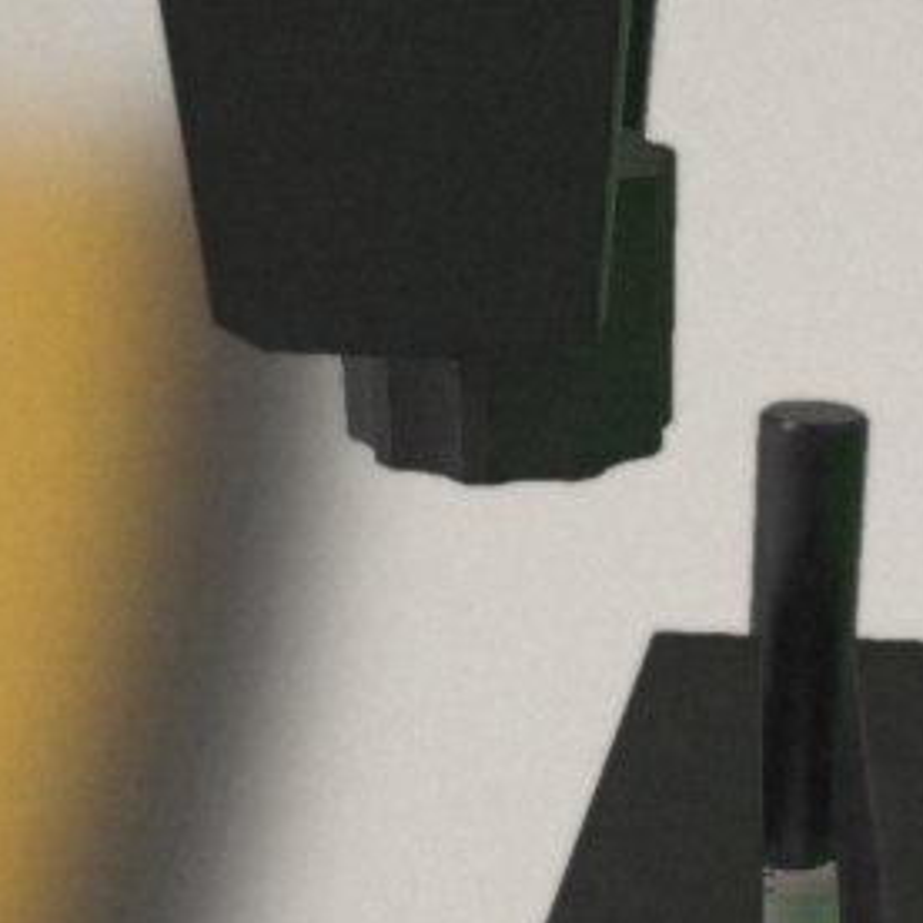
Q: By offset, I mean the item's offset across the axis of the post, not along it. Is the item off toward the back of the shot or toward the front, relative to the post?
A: Toward the front

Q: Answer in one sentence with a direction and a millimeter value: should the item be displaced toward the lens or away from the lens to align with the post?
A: It should be displaced 9.3 mm away from the lens.

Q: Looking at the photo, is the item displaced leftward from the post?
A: Yes

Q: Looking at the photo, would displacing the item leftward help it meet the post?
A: No

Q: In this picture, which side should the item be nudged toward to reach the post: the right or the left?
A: It should be nudged toward the right.

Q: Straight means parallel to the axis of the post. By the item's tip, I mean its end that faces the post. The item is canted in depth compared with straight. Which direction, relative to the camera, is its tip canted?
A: Away from the camera

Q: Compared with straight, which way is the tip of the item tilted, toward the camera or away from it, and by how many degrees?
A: Away from the camera, 6°
